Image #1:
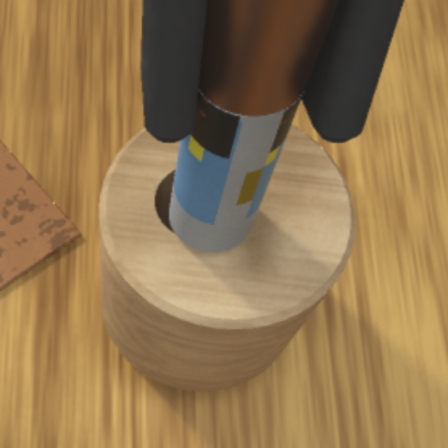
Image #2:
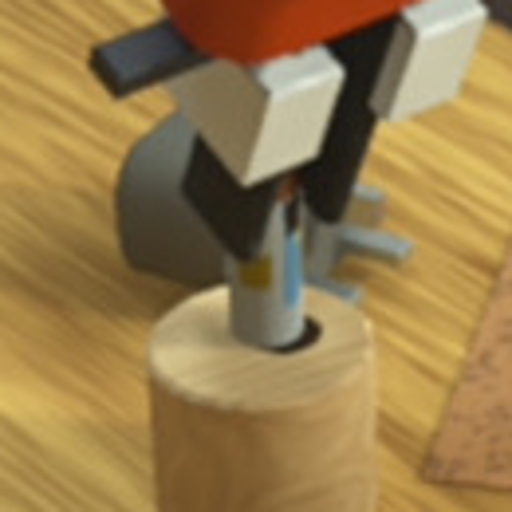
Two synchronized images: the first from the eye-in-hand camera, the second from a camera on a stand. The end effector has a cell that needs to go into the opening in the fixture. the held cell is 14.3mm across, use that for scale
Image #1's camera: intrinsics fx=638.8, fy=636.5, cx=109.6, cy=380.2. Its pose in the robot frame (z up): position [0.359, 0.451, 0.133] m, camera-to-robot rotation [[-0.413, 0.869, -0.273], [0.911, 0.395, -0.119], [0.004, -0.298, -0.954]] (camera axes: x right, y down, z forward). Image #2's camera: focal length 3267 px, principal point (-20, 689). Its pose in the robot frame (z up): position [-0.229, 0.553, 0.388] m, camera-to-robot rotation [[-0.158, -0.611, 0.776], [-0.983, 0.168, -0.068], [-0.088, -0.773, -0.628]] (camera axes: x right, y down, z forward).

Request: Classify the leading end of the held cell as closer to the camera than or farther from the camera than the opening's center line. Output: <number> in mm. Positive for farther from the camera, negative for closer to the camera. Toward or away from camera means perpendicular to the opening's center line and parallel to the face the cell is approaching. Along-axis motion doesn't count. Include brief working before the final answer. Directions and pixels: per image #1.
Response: Image #1: leading end at (210, 216), opening at (197, 201)
Image #2: leading end at (265, 328), opening at (284, 332)
Let g be the gap along the axis, d the offset away from image #1's camera, and s the offset to the right in image #1
s ≈ 2.8 mm
In image #1 it looks -1.9 mm out along the axis: 0.56 g + 0.83 d - 0.02 s = -1.9
In image #2 it looks 0.9 mm out along the axis: 0.84 g - 0.51 d - 0.2 s = 0.9
Solving: g = 0.3 mm, d = -2.4 mm
=> -2.4

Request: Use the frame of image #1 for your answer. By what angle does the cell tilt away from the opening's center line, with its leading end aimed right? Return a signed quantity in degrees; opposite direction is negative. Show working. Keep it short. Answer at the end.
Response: Leading end at (210, 216)
30 mm back along its center line: (246, 83)
If it were straight, that would be at (247, 87)
The difference has a component of 2.3 px left
At about 7.98 px/mm, that's 2.3 / 7.98 = 0.3 mm
Its back end leans asin(0.3 / 30) = 1° that way, so its leading end points right
=> 1

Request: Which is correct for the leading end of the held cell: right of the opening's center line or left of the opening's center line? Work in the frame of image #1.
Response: Right
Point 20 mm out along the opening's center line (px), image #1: (216, 122)
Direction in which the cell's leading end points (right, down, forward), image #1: [0.00, 0.32, 0.95]
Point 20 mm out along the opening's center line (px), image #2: (280, 244)
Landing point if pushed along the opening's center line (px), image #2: (265, 329)
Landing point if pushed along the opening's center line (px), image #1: (210, 217)

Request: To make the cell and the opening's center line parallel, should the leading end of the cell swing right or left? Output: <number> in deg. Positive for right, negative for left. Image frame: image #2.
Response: 1
